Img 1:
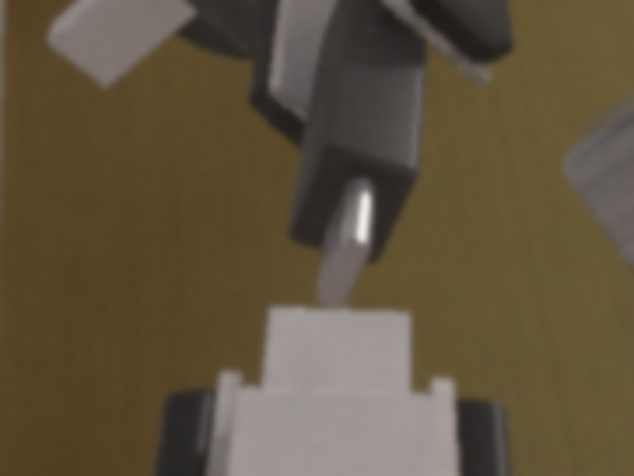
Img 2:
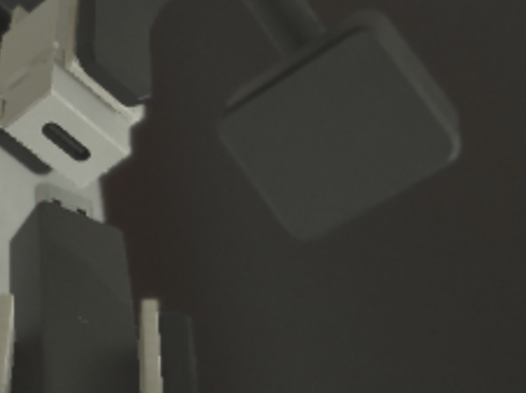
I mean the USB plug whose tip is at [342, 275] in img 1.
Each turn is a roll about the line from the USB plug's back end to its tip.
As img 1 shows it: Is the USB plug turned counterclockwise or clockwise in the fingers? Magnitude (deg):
counterclockwise, 29°
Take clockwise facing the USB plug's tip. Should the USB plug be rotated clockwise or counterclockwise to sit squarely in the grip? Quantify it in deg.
clockwise, 29°
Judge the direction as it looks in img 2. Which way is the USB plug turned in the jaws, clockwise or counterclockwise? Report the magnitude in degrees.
clockwise, 29°
